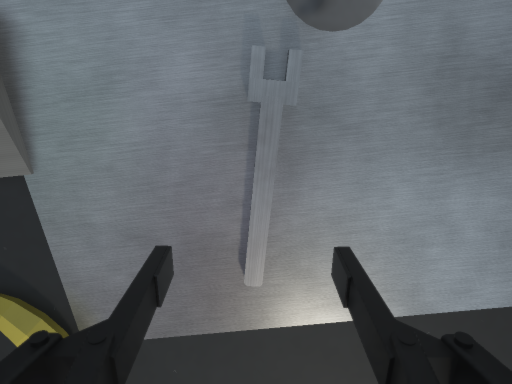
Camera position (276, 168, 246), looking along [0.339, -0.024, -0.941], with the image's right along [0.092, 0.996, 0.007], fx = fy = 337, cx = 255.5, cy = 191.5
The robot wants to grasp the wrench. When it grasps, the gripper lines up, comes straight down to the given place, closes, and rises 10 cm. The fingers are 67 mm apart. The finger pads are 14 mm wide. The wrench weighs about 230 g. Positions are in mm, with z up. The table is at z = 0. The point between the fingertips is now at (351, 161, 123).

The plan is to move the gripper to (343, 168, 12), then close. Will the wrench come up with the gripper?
No.
